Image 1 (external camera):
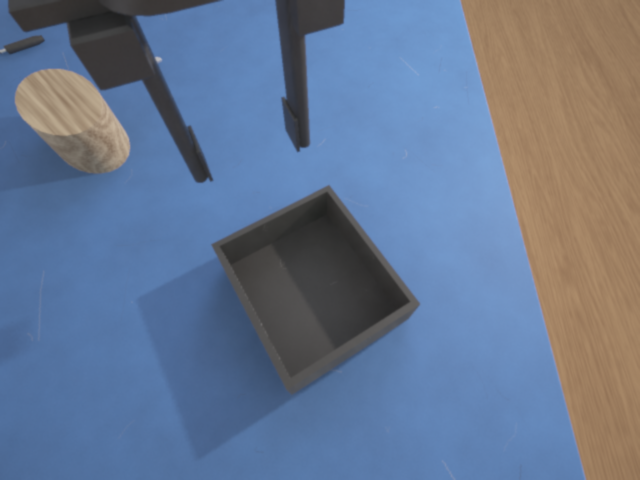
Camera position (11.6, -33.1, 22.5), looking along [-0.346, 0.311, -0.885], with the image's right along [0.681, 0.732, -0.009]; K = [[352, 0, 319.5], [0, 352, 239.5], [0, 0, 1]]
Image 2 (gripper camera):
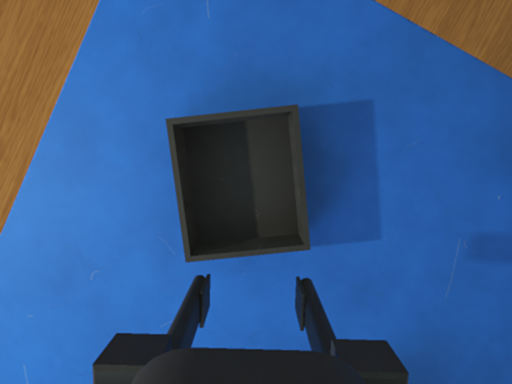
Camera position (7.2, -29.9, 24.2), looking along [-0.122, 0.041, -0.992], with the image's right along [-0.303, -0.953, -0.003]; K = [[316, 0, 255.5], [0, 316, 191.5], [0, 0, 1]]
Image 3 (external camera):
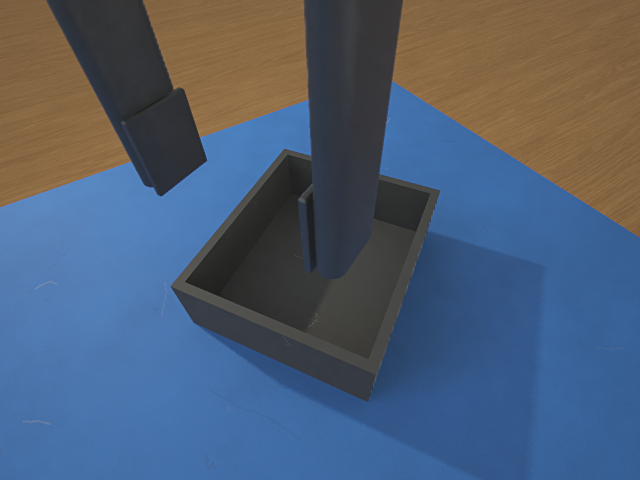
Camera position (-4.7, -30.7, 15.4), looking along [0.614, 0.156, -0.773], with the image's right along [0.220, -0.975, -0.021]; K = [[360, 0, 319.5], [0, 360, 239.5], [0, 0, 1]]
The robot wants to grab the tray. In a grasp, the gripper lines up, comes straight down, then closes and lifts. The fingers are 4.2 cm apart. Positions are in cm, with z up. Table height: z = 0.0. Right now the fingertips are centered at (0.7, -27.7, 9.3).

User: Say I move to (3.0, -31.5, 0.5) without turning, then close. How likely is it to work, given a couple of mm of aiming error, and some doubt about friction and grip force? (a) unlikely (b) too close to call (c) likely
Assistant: c

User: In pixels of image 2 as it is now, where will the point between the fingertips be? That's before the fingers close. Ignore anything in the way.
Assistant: (292, 197)

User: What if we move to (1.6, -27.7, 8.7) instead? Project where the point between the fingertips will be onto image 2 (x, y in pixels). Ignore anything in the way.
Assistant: (248, 269)

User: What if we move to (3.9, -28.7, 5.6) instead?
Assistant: (254, 209)

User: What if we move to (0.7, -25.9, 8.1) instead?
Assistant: (220, 291)

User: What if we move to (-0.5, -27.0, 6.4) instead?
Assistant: (248, 290)

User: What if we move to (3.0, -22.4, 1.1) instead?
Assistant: (178, 235)

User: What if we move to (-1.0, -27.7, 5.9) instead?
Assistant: (262, 291)

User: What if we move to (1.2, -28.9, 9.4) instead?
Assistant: (273, 274)
